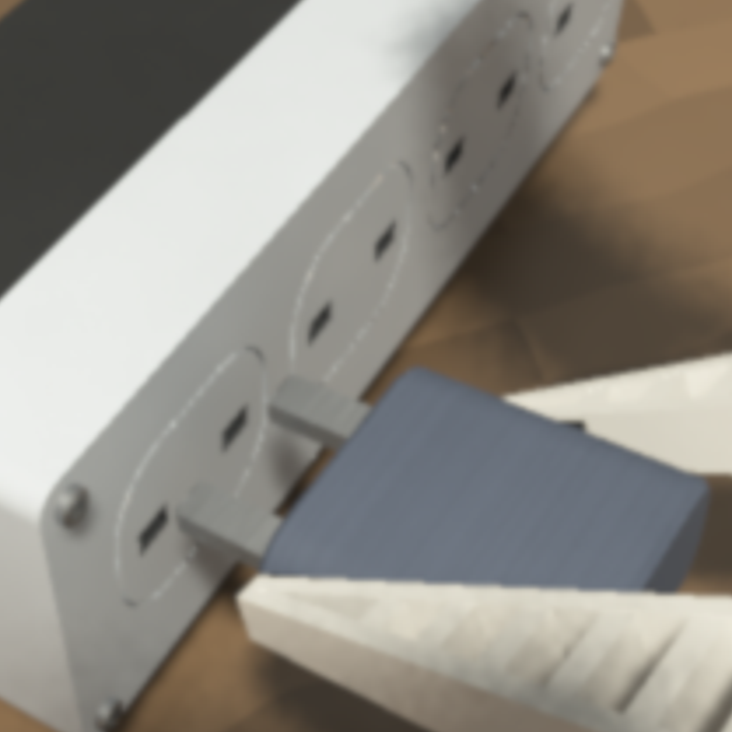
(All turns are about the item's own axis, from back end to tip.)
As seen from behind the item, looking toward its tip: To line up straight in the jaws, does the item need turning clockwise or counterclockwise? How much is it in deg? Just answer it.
clockwise, 18 degrees

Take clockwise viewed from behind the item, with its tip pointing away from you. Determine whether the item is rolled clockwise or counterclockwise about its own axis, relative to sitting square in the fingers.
counterclockwise

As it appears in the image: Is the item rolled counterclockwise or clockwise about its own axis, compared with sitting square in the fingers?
counterclockwise

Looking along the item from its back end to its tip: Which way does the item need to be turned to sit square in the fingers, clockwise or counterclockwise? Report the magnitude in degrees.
clockwise, 18 degrees
